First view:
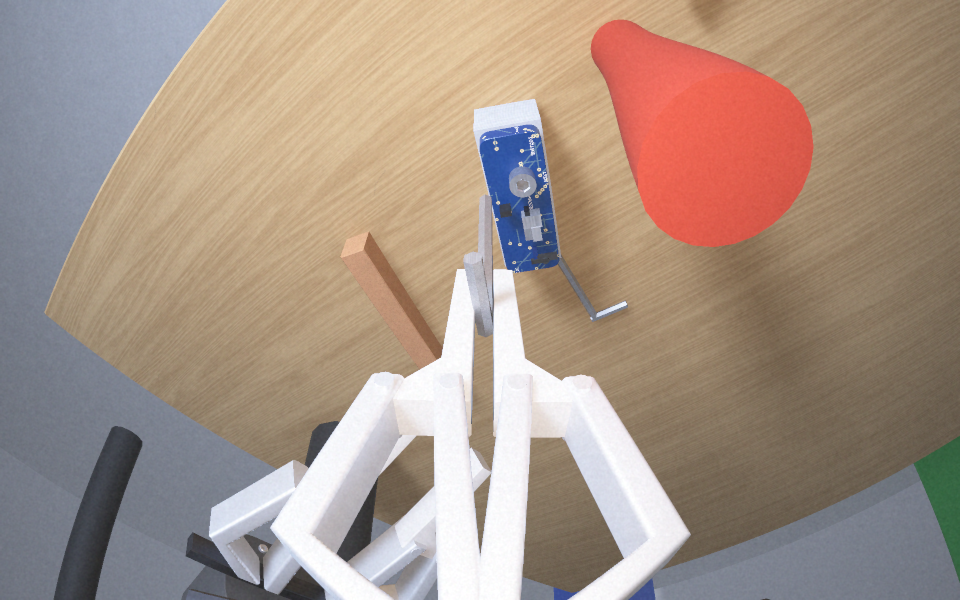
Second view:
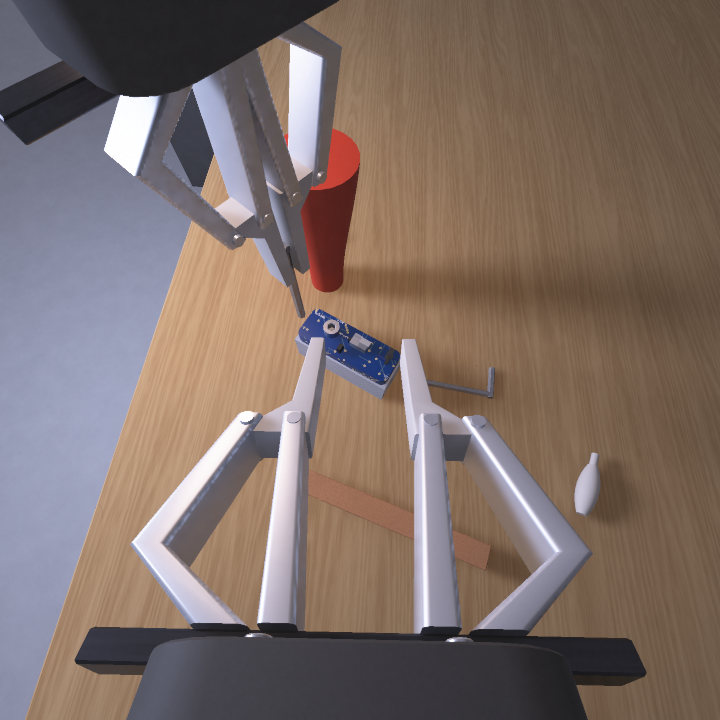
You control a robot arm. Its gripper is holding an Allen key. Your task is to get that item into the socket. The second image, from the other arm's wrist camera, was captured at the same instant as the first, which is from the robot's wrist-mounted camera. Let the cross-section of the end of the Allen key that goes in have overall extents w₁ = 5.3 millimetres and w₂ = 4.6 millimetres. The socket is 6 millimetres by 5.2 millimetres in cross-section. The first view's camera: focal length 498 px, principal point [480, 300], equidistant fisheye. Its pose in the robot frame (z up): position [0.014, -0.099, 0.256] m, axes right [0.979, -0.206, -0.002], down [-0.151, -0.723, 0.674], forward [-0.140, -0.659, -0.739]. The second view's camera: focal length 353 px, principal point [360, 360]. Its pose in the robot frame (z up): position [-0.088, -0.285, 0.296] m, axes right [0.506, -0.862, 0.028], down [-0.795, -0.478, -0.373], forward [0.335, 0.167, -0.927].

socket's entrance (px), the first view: [523, 185]
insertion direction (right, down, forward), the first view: [0.00, -0.67, 0.74]
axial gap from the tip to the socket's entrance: 28.3 mm
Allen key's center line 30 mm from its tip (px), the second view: [295, 290]
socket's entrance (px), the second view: [331, 326]
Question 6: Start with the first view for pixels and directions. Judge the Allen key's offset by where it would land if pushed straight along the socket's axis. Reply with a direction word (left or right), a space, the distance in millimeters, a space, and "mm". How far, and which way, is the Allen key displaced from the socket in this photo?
left 16.0 mm
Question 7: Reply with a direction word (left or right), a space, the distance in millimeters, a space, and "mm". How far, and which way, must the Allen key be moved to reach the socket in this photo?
right 16.0 mm
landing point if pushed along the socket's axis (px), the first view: [485, 167]
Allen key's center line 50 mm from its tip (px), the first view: [485, 282]
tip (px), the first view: [485, 199]
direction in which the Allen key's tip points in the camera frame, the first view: [0.01, -0.67, 0.74]
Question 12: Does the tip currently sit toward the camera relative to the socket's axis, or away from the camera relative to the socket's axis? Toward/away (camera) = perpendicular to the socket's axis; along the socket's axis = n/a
toward
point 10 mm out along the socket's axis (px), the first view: [524, 197]
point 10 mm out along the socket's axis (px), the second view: [330, 320]
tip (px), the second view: [301, 315]
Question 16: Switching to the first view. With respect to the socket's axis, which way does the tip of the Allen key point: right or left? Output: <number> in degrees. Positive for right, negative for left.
1
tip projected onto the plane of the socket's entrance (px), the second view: [306, 333]
